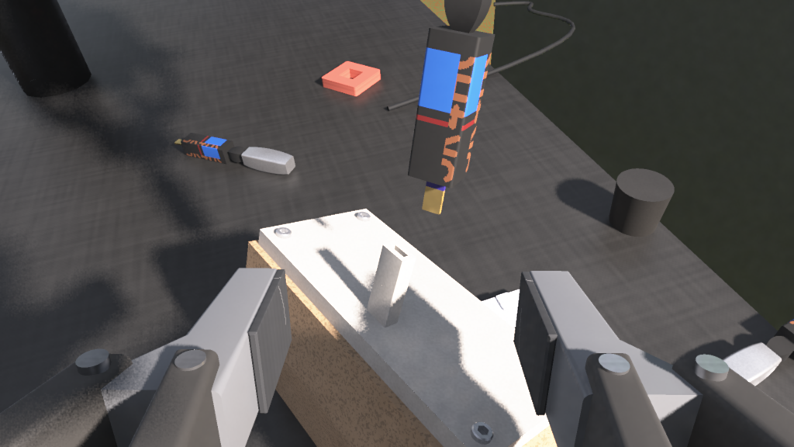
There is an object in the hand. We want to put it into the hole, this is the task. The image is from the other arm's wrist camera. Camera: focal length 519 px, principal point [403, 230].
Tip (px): [431, 211]
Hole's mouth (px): [399, 250]
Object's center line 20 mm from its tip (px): [444, 136]
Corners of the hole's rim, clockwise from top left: [390, 245], [395, 244], [408, 255], [403, 257]
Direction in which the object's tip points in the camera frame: [-0.13, 0.88, 0.46]
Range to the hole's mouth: 13.5 cm
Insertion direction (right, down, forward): [-0.22, 0.85, 0.48]
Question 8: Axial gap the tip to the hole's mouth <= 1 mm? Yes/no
No
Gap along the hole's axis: 10.9 mm
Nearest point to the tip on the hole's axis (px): [408, 214]
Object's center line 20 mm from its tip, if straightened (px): [452, 139]
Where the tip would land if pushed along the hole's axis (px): [421, 246]
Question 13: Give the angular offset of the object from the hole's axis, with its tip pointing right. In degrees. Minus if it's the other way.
6
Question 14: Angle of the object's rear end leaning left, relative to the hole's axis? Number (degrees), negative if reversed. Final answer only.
6
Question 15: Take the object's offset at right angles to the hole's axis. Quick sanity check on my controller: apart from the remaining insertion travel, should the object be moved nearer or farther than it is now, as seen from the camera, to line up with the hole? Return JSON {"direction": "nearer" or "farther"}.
{"direction": "nearer"}
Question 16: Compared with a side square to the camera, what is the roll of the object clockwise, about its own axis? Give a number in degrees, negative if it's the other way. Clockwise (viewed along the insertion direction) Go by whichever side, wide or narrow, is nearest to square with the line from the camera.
18
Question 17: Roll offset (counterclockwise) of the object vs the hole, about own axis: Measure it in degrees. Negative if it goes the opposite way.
24
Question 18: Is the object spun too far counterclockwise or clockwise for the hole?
Counterclockwise
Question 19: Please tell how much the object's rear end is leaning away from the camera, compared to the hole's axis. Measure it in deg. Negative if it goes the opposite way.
1
